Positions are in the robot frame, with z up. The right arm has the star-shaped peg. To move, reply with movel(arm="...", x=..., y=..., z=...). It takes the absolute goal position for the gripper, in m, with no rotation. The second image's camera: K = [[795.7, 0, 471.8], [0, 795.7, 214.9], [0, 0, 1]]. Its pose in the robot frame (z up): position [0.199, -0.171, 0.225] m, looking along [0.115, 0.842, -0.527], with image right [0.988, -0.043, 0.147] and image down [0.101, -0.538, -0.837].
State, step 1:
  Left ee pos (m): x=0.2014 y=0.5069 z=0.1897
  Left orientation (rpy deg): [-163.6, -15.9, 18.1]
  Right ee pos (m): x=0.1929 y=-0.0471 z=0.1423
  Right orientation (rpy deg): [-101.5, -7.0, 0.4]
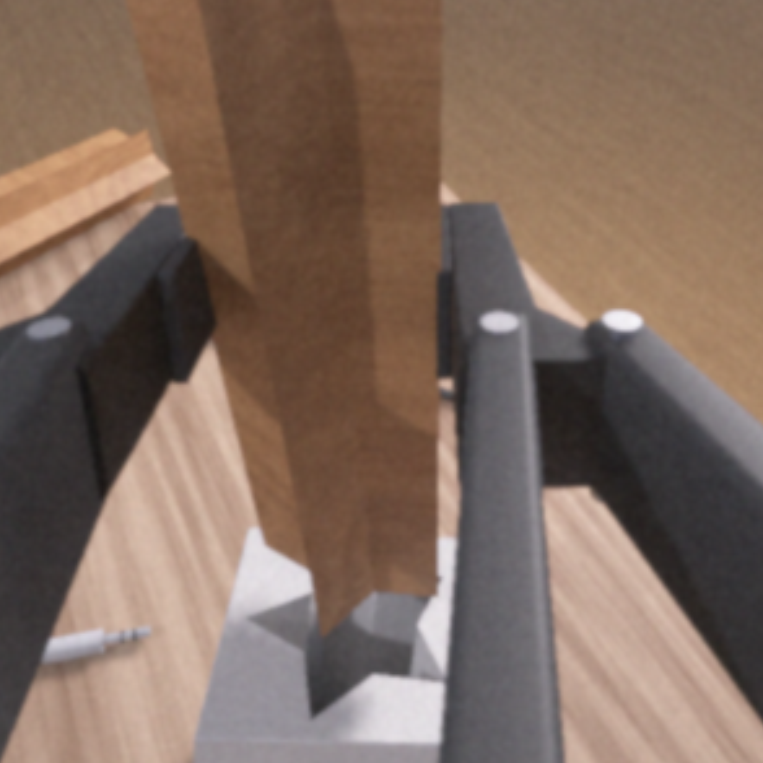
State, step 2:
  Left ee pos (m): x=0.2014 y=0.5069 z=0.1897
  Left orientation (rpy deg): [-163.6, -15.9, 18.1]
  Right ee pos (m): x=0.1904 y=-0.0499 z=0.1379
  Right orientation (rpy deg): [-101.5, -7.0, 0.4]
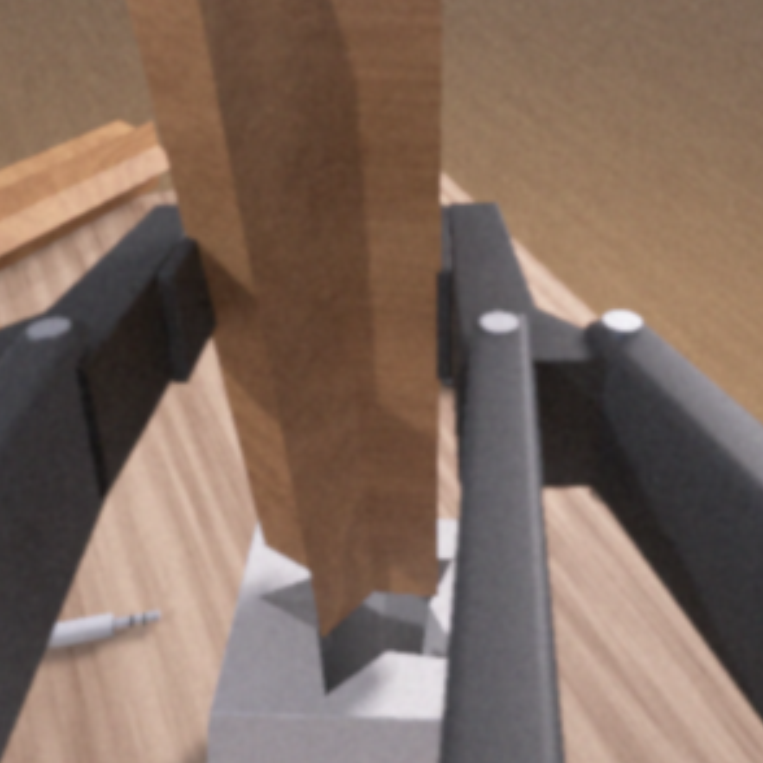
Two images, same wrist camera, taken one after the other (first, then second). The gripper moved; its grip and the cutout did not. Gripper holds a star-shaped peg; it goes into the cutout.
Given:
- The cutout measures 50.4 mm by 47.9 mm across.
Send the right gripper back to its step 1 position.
movel(arm="right", x=0.1929, y=-0.0471, z=0.1423)

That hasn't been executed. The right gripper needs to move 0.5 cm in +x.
movel(arm="right", x=0.1954, y=-0.0499, z=0.1379)
